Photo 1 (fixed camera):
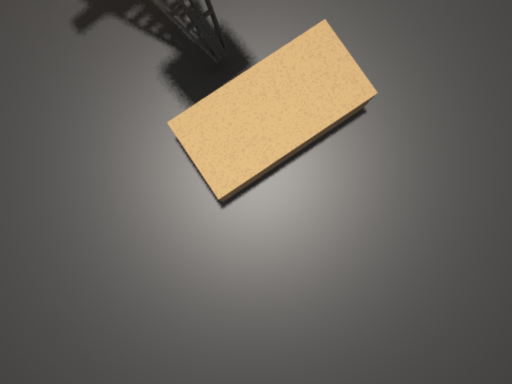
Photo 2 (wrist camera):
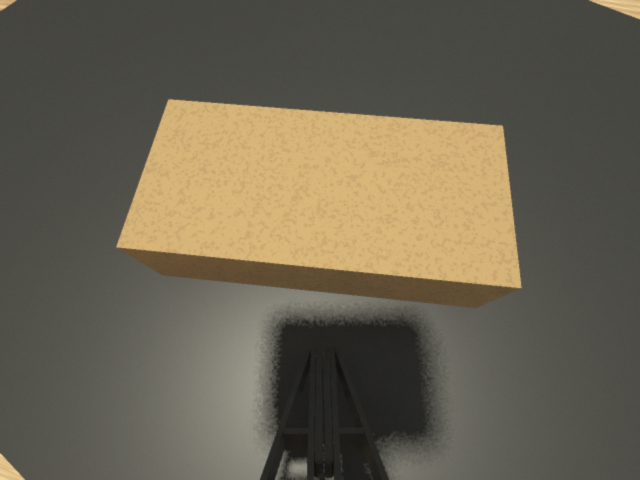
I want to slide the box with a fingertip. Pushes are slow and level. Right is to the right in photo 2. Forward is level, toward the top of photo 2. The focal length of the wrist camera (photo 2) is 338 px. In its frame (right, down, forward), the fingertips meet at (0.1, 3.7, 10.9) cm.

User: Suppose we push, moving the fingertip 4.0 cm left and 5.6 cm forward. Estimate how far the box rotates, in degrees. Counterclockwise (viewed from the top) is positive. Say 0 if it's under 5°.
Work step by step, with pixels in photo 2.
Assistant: The push goes from (322, 354) to (218, 200).
In photo 2, it goes mostly up.
The center of mass is at (323, 204).
The push's line passes left of the center of mass.
Pushing up, left of the center of mass, turns it clockwise.
Answer: -24
